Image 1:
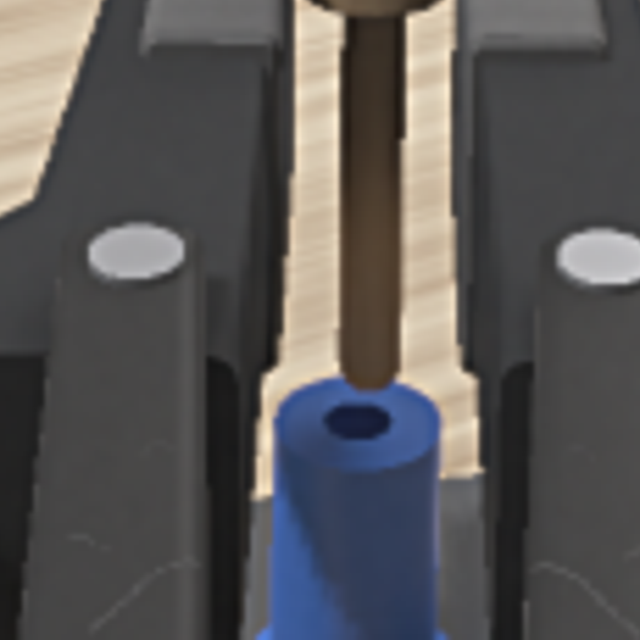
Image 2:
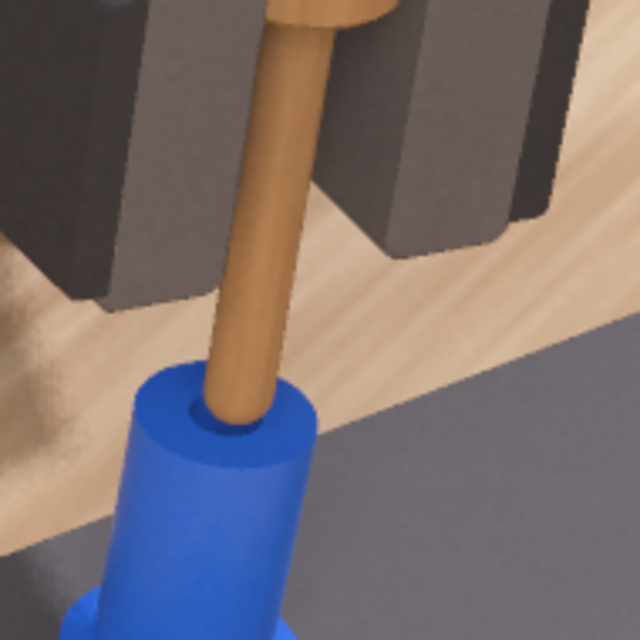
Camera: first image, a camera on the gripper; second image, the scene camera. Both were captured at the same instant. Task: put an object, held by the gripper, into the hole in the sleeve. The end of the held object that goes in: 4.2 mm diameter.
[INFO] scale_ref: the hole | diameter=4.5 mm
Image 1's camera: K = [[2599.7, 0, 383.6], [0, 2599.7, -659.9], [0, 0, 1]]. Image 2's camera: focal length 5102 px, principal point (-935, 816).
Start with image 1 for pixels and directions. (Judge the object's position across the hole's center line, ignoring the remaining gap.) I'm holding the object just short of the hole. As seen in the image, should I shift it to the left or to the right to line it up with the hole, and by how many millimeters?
To the left, 0.7 mm
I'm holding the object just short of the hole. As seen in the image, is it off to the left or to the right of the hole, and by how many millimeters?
To the right, 0.7 mm
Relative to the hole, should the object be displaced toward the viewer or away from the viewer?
Toward the viewer
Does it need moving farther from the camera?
No.
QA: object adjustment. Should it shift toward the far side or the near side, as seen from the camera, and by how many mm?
Near side, 2.0 mm
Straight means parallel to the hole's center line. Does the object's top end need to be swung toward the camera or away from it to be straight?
The top end needs to be swung away from the camera.
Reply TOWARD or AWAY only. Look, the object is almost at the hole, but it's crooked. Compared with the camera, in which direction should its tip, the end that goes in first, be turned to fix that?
TOWARD
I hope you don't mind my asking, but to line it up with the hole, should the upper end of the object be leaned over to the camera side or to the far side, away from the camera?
Far side
